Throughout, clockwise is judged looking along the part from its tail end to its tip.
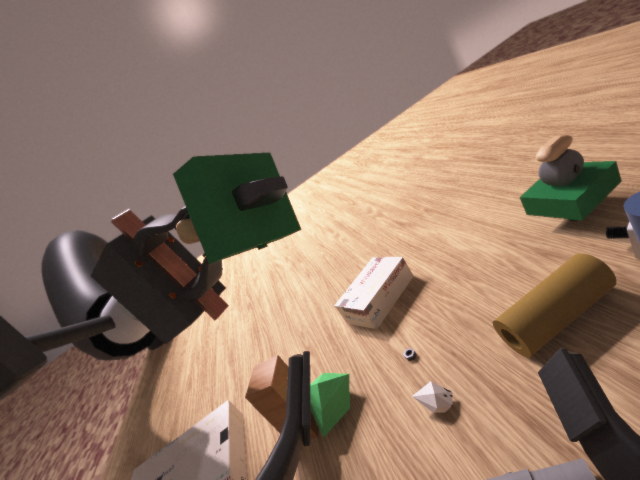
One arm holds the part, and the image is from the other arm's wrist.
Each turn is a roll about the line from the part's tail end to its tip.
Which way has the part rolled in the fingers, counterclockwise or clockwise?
Counterclockwise
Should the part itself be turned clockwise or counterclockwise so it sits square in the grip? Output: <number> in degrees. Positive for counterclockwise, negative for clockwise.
-20
